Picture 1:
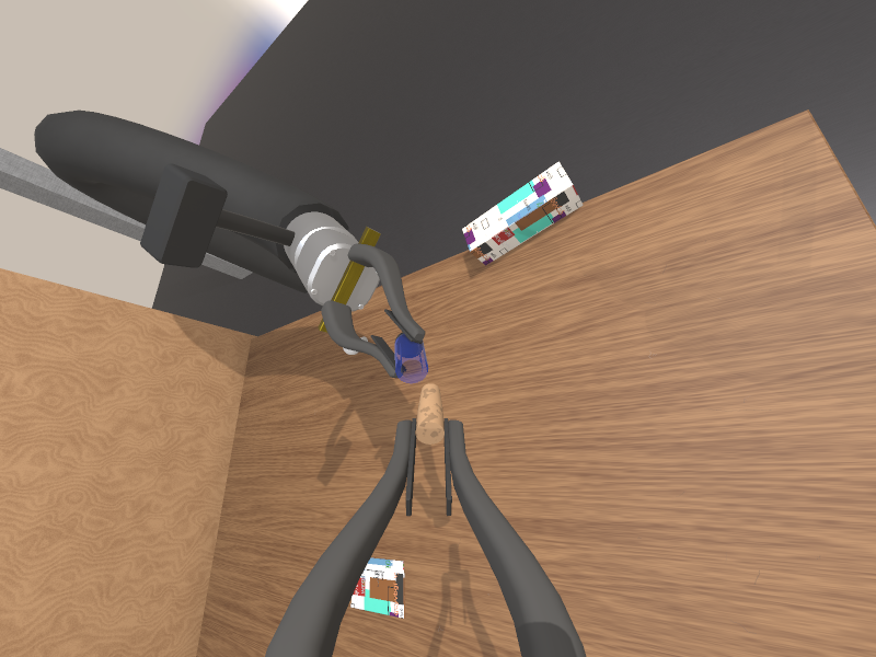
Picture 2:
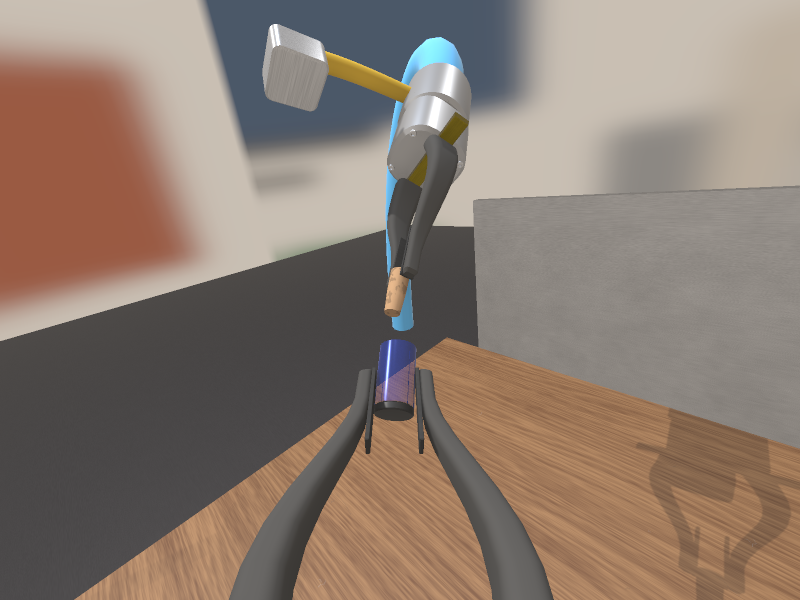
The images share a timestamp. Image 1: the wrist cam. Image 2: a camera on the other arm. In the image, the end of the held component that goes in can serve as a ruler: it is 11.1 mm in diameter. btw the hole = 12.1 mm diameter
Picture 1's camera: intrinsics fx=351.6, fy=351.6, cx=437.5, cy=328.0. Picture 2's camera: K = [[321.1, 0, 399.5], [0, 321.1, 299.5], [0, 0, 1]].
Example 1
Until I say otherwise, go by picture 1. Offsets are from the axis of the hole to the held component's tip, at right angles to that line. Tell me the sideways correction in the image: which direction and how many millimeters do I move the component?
Left, 8 mm
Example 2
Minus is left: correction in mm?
-8 mm
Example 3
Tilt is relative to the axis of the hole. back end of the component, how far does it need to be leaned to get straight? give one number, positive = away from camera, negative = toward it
-3°
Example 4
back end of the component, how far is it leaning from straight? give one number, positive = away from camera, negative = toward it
+3°
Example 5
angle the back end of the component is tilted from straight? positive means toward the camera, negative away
-3°
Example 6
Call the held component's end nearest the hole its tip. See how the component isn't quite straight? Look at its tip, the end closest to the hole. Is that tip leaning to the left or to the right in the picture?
Right
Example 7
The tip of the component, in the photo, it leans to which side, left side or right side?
right
